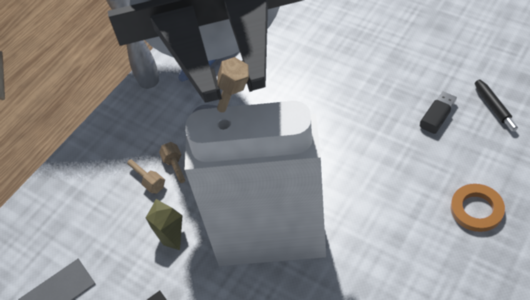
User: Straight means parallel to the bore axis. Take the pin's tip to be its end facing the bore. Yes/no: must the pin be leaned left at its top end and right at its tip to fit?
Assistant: yes
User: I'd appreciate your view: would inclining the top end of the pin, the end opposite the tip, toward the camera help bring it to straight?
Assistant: No
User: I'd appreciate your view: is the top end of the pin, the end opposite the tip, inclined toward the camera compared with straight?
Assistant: Yes
